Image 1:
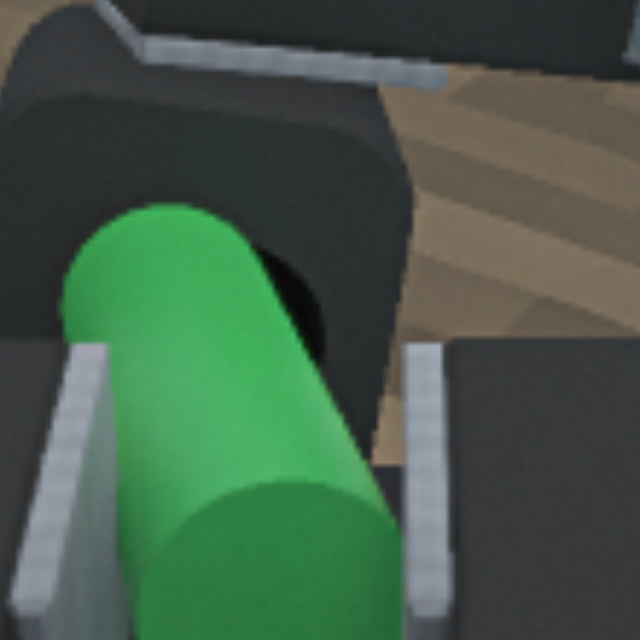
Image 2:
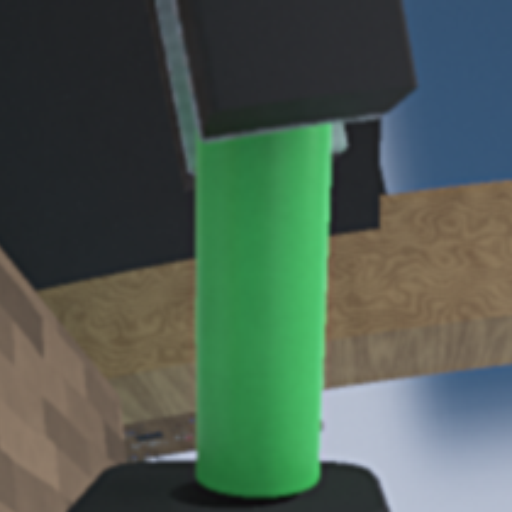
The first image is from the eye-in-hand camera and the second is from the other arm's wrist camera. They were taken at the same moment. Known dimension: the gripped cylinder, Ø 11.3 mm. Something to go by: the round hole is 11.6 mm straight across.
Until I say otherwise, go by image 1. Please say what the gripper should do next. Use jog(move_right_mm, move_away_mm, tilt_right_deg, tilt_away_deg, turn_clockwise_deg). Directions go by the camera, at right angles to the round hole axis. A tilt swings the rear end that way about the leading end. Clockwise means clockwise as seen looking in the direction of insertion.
jog(3.1, 2.4, -7, 0, 0)
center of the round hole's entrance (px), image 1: [222, 341]
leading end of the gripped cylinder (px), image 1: [164, 305]
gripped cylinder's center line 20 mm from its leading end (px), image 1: [213, 435]
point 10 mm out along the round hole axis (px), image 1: [225, 404]
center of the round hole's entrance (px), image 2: [234, 492]
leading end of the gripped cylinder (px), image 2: [257, 474]
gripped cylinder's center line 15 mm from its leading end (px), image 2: [260, 314]
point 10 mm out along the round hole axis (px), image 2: [233, 380]
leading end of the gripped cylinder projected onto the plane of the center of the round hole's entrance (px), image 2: [257, 483]
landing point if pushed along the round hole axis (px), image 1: [164, 300]
